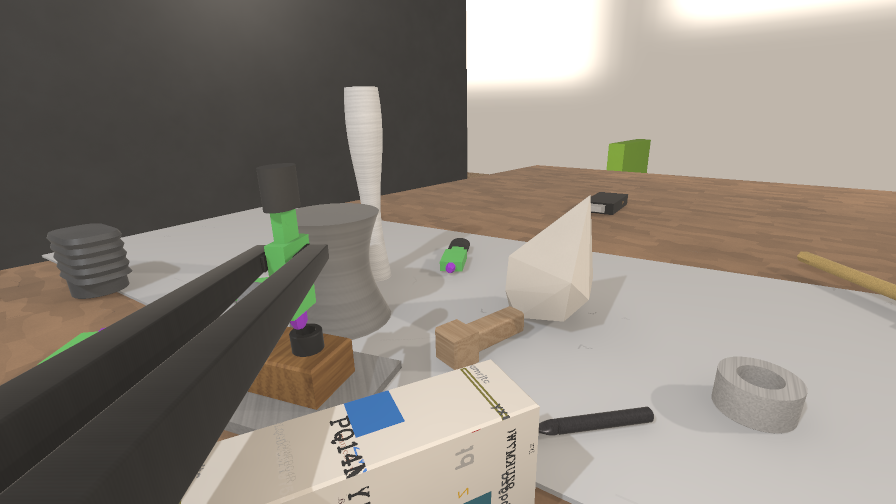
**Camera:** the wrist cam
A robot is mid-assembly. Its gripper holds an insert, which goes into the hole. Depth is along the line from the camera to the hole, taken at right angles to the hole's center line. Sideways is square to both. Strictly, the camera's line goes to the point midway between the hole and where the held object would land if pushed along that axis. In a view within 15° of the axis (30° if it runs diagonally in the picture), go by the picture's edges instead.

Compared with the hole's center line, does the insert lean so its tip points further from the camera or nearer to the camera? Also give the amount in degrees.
1 degree further
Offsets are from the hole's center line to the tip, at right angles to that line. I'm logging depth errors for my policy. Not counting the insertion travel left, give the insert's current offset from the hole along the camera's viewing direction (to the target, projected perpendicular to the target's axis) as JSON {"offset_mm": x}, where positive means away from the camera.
{"offset_mm": -1.4}
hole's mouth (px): (305, 330)
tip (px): (299, 326)
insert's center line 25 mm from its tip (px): (290, 262)
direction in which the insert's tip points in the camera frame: [0.01, 0.95, 0.32]
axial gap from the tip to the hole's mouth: 2.7 mm
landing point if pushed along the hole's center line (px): (300, 333)
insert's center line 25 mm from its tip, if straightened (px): (289, 262)
